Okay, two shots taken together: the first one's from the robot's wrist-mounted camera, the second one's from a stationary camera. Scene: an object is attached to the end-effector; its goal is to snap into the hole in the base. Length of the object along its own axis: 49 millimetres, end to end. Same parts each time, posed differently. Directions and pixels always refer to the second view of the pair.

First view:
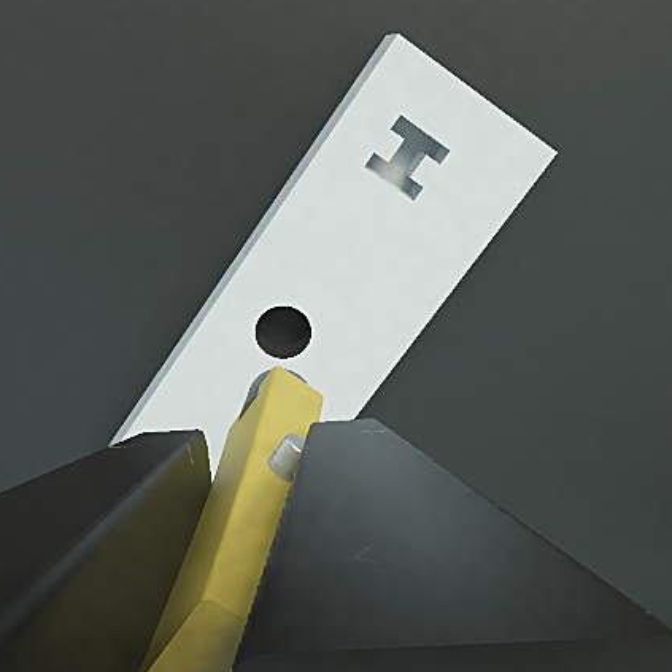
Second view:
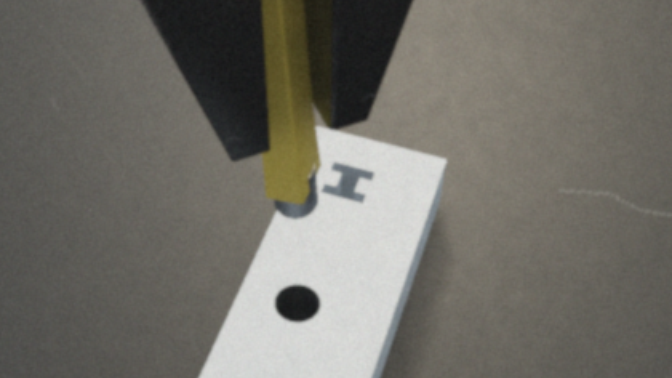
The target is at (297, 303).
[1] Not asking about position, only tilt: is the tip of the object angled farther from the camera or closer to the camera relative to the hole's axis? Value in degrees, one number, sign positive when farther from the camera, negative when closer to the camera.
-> -3

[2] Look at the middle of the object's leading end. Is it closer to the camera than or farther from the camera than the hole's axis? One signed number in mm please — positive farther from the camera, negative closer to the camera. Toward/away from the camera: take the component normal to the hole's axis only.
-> 1.6

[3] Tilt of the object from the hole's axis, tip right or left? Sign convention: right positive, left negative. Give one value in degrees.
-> 6

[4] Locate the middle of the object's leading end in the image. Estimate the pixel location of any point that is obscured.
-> (296, 204)

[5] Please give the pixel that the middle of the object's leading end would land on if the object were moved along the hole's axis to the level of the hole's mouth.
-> (294, 296)

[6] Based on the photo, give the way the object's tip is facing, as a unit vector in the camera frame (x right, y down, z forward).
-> [0.09, 0.72, 0.68]

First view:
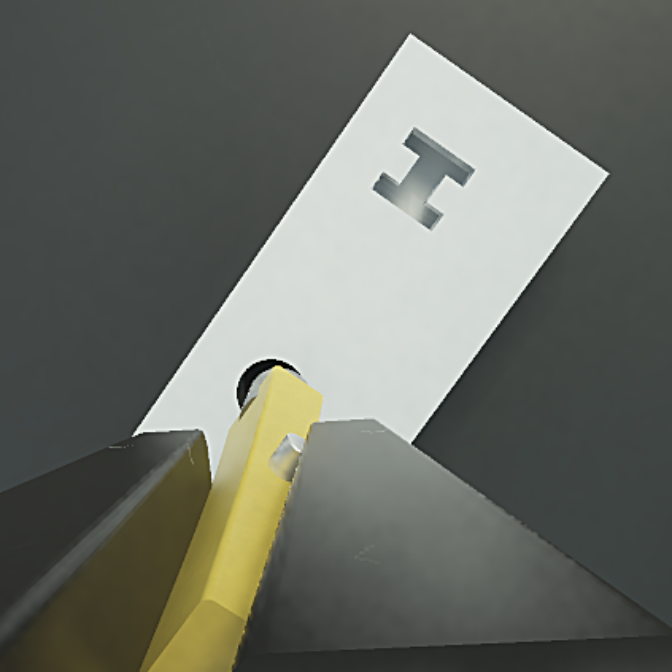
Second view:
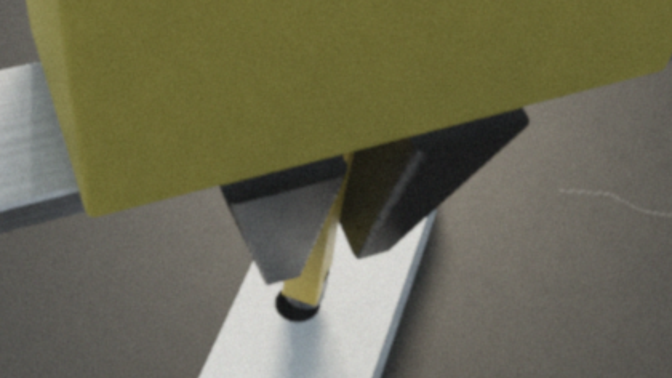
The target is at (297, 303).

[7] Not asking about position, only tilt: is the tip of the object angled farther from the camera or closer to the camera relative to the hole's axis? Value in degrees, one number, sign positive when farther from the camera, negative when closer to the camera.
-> 8

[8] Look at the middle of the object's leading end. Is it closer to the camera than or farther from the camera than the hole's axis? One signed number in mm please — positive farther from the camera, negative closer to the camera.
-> 0.7

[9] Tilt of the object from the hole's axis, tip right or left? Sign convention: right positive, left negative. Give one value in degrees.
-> -4

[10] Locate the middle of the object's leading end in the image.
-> (304, 292)

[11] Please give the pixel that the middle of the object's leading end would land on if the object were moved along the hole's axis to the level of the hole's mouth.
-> (304, 300)

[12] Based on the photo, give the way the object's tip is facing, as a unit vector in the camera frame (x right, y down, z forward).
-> [-0.06, 0.58, 0.81]

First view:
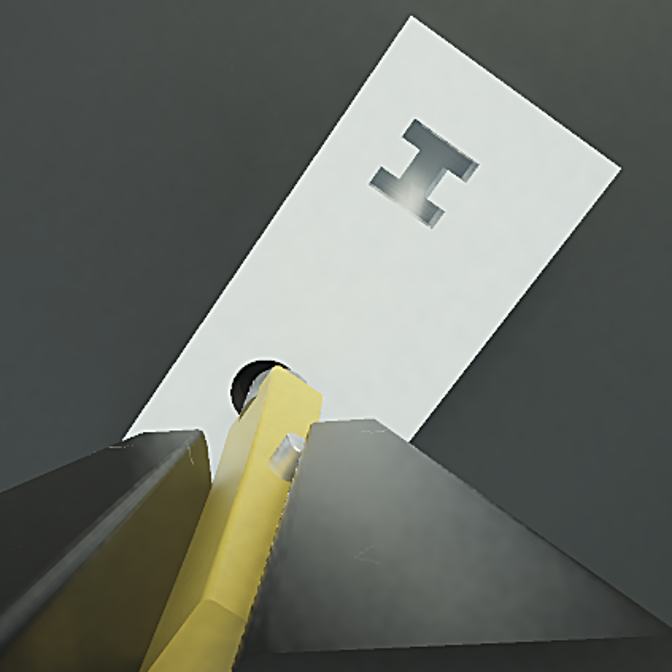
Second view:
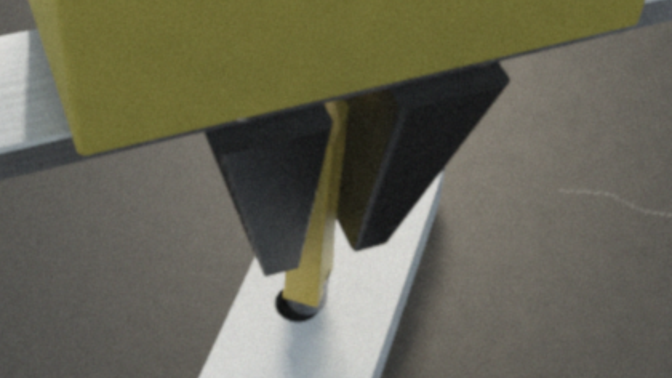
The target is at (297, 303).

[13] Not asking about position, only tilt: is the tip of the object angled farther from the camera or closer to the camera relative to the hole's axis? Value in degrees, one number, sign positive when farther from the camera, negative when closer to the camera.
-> 1

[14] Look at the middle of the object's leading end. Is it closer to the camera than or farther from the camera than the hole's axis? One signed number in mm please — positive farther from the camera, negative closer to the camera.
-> 0.5

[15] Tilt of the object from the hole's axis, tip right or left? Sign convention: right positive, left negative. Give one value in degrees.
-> -1

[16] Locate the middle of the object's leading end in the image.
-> (306, 299)

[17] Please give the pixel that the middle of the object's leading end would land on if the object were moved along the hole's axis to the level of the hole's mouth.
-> (306, 301)

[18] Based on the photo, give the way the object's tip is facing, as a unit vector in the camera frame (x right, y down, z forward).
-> [-0.03, 0.68, 0.73]

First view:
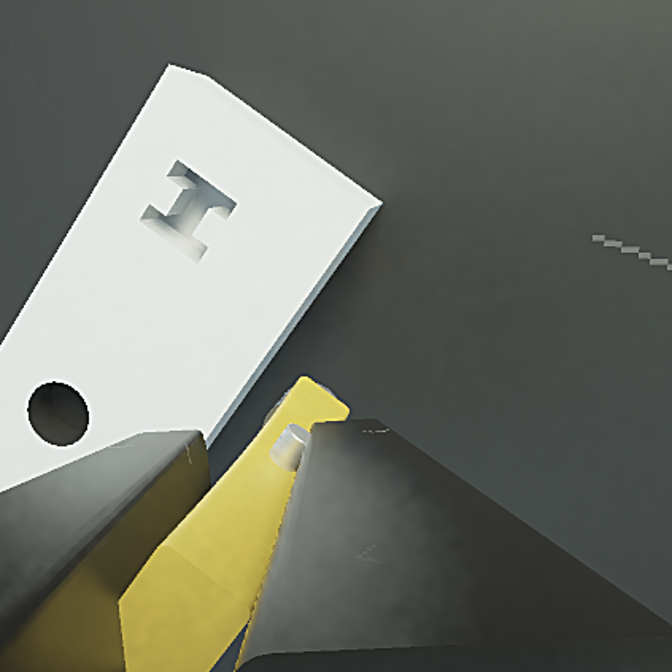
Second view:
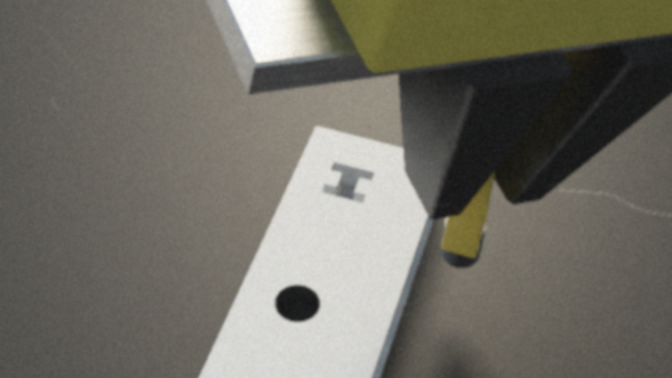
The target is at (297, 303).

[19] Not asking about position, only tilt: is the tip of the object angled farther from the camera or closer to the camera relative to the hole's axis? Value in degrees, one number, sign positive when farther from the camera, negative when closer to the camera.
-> -2

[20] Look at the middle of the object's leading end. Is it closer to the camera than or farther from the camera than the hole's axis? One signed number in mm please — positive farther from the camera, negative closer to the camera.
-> 16.0

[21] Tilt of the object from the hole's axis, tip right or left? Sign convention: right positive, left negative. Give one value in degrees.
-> 0

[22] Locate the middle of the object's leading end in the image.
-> (459, 254)

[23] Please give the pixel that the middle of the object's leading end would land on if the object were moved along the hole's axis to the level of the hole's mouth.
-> (459, 255)

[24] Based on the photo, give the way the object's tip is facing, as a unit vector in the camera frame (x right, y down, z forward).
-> [-0.02, 0.72, 0.70]

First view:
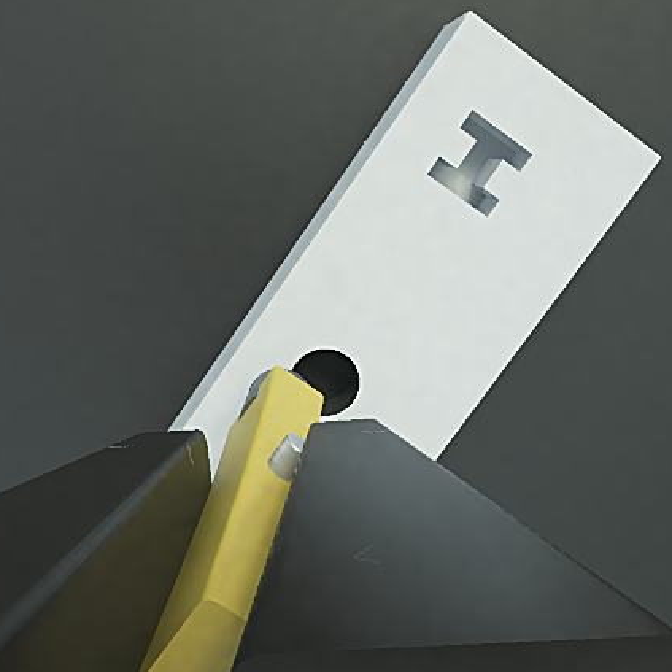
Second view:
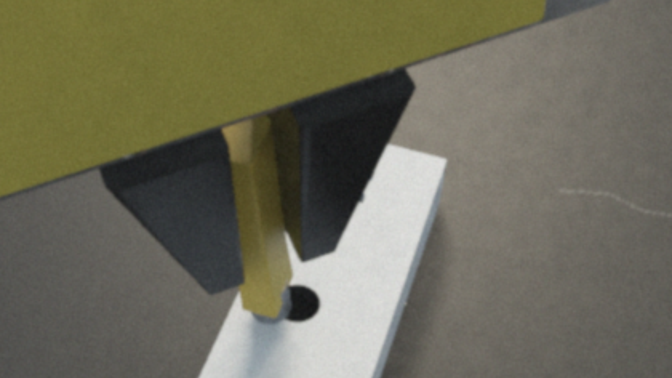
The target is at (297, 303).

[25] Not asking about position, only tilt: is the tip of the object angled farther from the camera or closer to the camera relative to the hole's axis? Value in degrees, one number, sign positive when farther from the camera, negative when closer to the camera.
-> 3

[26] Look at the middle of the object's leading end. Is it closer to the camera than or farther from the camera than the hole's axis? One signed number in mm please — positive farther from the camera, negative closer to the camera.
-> -2.5

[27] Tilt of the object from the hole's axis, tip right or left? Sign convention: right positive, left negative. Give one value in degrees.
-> 5

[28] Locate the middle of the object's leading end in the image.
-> (270, 308)

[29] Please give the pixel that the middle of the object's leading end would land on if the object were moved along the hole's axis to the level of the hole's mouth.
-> (270, 313)

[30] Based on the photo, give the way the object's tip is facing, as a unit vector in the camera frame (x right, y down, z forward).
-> [0.08, 0.65, 0.76]

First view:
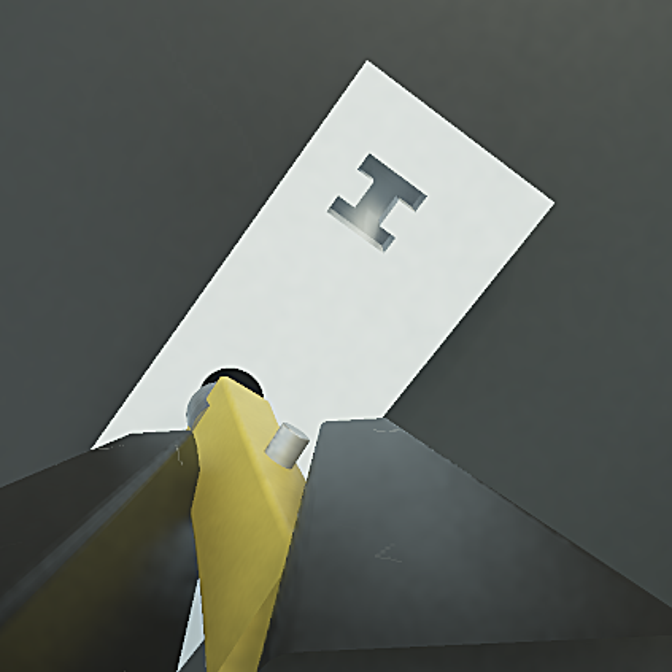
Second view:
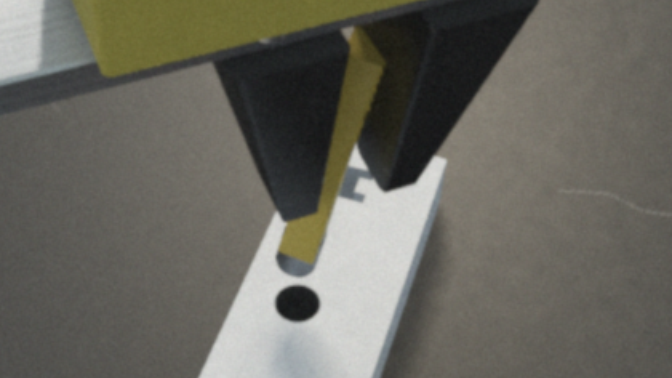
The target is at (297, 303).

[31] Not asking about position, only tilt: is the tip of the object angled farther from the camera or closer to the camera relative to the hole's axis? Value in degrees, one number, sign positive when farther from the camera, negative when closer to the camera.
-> -9

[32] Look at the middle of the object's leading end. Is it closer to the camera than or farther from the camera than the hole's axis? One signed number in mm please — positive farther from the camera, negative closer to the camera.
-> 1.9

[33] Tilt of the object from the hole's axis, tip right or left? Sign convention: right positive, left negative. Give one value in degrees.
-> -13

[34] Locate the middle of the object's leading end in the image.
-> (294, 264)

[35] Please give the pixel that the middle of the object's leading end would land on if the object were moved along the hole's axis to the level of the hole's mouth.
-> (293, 294)

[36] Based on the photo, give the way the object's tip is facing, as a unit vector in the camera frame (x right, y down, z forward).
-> [-0.24, 0.77, 0.59]
